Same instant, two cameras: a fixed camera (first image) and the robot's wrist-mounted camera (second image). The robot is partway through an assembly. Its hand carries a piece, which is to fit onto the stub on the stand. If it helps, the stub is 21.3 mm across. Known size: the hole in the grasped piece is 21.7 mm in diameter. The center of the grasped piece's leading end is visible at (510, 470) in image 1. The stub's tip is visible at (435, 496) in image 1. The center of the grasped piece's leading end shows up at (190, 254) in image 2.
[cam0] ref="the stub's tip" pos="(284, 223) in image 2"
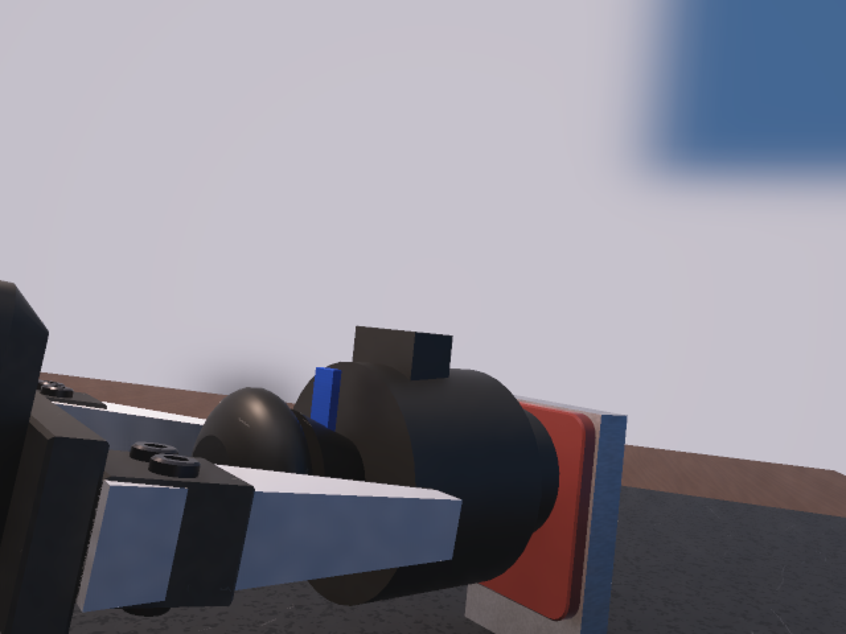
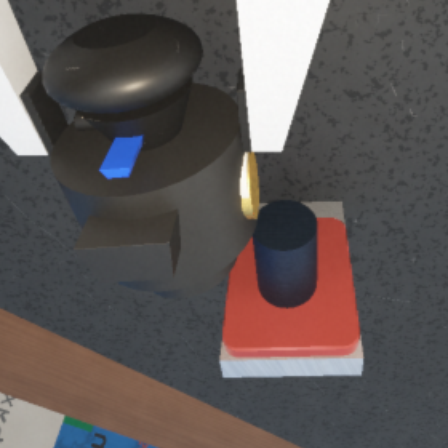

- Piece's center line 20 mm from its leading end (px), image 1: (444, 474)
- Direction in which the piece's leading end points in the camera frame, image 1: [0.76, 0.10, 0.65]
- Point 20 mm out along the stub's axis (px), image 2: (282, 177)
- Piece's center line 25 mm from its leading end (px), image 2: (169, 194)
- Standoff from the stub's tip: 0.14 cm
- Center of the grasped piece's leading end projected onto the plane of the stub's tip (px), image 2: (190, 257)
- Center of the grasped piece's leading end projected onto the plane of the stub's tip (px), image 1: (514, 470)
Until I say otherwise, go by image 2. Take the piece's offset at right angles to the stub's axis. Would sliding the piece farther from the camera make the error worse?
No
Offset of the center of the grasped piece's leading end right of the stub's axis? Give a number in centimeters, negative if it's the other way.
-2.99
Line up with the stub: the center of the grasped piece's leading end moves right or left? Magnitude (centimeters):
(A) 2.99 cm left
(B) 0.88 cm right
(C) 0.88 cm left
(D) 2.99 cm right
D
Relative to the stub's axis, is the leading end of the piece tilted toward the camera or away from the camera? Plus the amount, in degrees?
1° toward
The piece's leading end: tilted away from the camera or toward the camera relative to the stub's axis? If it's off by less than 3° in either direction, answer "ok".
ok
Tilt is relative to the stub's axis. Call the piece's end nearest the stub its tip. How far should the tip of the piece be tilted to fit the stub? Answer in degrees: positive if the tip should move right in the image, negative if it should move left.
-4°
